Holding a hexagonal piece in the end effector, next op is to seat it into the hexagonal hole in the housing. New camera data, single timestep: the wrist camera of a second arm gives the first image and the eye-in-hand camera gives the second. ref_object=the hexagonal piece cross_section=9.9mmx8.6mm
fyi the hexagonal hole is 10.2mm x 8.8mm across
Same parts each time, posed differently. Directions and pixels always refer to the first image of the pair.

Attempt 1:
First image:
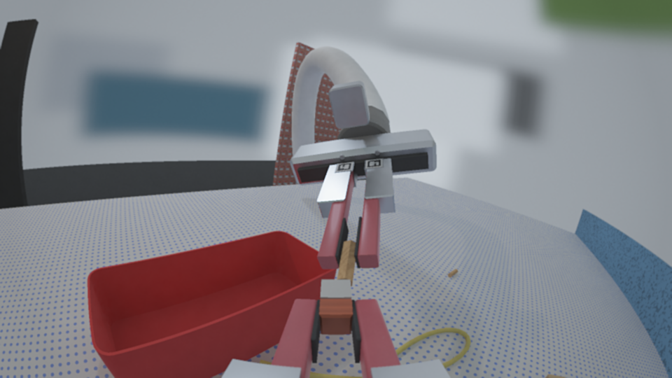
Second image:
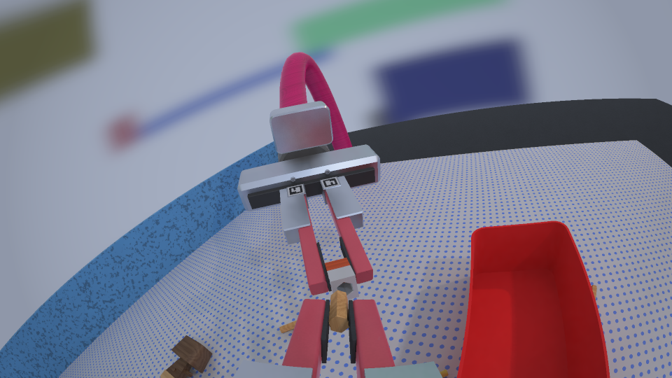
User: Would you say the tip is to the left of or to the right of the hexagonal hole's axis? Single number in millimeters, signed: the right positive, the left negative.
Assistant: 4.7
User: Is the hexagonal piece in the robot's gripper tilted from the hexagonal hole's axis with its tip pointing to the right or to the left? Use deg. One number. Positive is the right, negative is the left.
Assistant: -9
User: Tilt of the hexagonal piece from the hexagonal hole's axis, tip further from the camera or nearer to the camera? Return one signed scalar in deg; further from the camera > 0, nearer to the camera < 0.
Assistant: 12
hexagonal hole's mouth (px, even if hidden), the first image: [335, 290]
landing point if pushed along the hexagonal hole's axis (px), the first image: [344, 290]

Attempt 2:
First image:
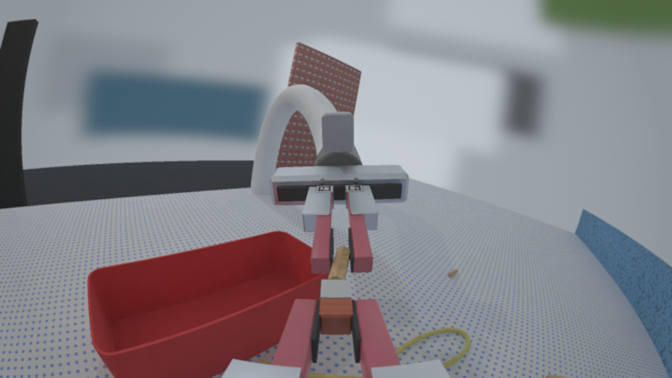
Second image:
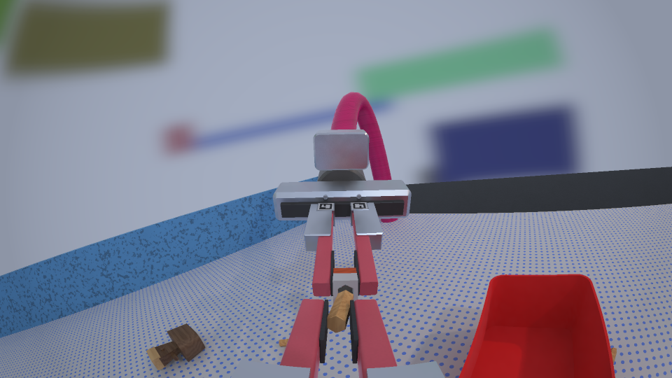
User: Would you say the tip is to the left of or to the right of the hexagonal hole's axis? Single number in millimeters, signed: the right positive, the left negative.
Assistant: 0.1
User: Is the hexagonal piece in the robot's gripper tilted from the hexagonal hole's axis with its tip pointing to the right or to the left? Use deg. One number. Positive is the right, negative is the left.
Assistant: -10
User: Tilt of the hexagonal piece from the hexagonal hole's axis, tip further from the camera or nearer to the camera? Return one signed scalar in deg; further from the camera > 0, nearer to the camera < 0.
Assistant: 0
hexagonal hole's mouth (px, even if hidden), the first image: [335, 290]
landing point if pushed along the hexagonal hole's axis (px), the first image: [336, 290]

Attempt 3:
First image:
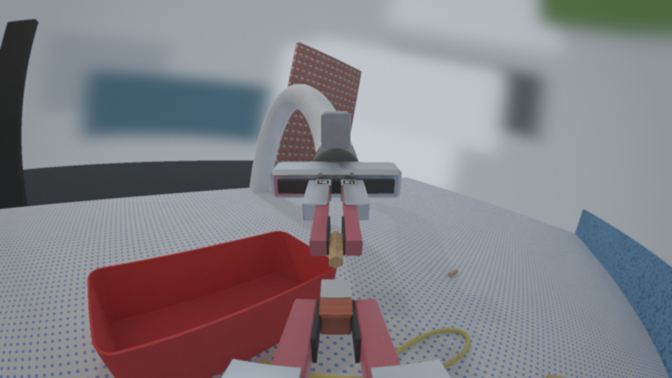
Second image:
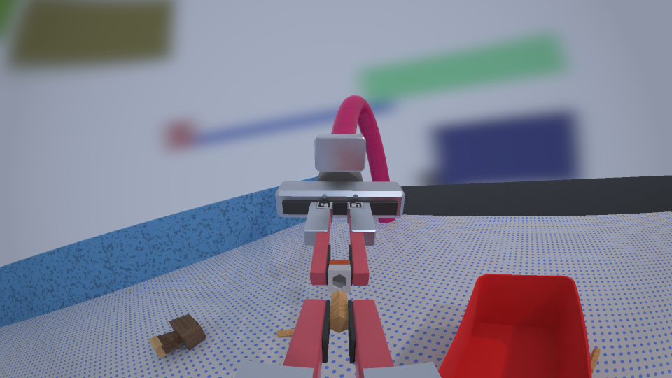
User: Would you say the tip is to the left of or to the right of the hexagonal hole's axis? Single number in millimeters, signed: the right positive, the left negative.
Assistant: 0.0
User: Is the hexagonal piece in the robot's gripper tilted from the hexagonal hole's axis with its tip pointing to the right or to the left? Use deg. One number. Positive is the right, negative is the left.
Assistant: 0
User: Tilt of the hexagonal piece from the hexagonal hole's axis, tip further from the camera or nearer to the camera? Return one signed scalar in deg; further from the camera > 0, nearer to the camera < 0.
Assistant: 0
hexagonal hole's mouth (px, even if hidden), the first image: [335, 290]
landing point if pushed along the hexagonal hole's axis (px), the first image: [336, 290]
